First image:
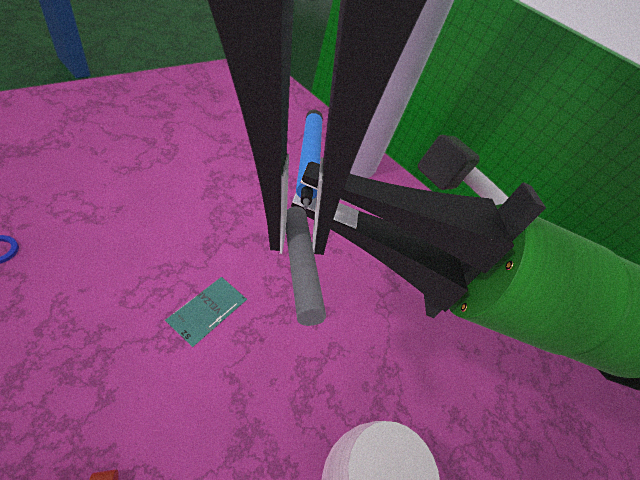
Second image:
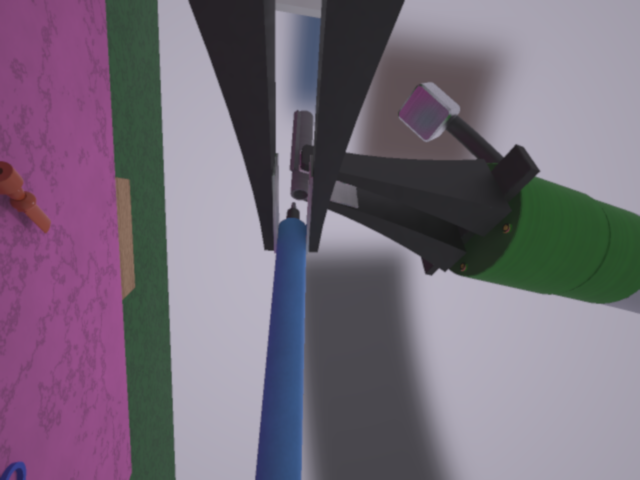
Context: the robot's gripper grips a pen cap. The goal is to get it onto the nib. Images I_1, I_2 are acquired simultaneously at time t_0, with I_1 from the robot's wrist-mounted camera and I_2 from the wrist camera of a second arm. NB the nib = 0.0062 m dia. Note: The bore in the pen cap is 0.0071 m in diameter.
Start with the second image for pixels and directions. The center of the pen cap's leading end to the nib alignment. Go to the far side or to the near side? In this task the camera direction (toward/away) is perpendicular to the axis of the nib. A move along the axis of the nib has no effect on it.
Near side

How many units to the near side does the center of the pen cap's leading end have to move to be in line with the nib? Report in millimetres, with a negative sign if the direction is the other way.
5

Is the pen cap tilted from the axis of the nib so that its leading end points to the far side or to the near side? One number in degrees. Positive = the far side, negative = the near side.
10.9
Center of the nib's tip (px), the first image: [305, 207]
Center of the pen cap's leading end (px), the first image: [295, 214]
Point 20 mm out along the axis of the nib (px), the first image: [302, 235]
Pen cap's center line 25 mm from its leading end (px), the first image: [301, 256]
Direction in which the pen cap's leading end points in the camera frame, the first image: [-0.16, -0.70, 0.70]
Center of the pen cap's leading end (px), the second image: [300, 194]
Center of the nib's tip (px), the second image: [293, 203]
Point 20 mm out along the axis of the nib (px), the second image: [295, 174]
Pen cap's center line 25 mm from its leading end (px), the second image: [302, 155]
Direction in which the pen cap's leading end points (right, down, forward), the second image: [-0.01, 0.87, -0.49]
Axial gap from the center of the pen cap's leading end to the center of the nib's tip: 12 mm
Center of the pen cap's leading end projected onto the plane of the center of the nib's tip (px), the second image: [299, 212]
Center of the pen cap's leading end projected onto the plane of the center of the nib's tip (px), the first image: [297, 199]
